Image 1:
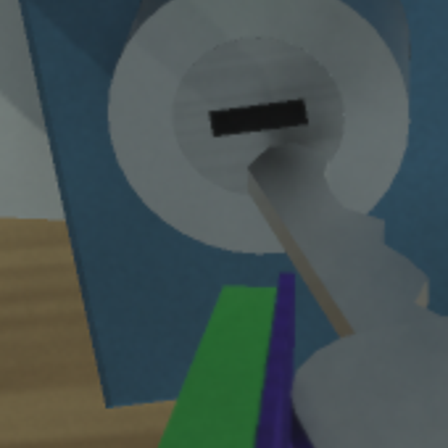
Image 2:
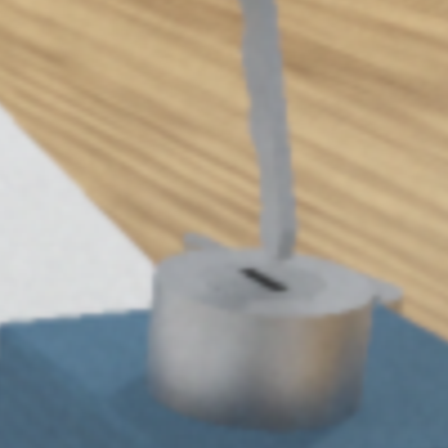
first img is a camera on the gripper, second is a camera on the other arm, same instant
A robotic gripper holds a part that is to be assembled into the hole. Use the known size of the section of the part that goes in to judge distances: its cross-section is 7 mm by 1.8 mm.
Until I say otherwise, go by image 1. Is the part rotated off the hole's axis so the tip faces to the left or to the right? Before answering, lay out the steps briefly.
Tip at (281, 156)
30 mm back along its center line: (423, 356)
If it were straight, that would be at (242, 400)
The difference has a component of 171.5 px to the right
At about 17.01 px/mm, that's 171.5 / 17.01 = 10.1 mm
Its tail end leans asin(10.1 / 30) = 20° that way, so its tip points to the left
Answer: Left
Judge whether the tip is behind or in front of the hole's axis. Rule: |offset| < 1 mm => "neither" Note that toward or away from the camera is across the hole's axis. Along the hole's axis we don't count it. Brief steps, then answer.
Image 1: tip at (281, 156), hole at (258, 117)
Image 2: tip at (279, 261), hole at (263, 280)
Let g be the gap along the axis, d the offset away from image 1's camera, and s the offset to the right in image 1
s ≈ 2.2 mm
In image 1 it looks 2.4 mm out along the axis: 0.45 g + 0.89 d - 0.02 s = 2.4
In image 2 it looks 2.2 mm out along the axis: 0.95 g + 0.07 d + 0.29 s = 2.2
Solving: g = 1.5 mm, d = 2.0 mm
Answer: Behind
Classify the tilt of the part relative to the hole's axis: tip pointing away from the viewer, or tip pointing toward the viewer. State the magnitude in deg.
7 degrees away
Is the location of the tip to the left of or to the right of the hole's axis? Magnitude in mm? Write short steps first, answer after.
Tip at (281, 156), hole at (258, 117)
Gap along the axis ≈ 1.4 mm
Pushed straight in, it lands at (283, 147)
Its miss has a component of 29.6 px to the right
Scale that way ≈ 13.31 px/mm
Offset = 29.6 / 13.31 = 2.2 mm
Answer: 2.2 mm right
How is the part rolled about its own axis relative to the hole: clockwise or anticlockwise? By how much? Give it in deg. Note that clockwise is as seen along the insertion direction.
10 degrees clockwise
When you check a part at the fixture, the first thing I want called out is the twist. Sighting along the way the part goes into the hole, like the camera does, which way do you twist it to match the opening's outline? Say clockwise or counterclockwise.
counterclockwise
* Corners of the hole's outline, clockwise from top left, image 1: (208, 111), (304, 98), (308, 124), (213, 137)
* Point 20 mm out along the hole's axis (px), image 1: (230, 259)
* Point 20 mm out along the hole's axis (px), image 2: (283, 90)
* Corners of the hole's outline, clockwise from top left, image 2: (236, 270), (254, 269), (291, 290), (272, 292)
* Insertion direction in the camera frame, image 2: [-0.03, 0.94, 0.35]
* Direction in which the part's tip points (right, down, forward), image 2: [0.10, 1.00, 0.01]
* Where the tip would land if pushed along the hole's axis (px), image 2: (278, 274)
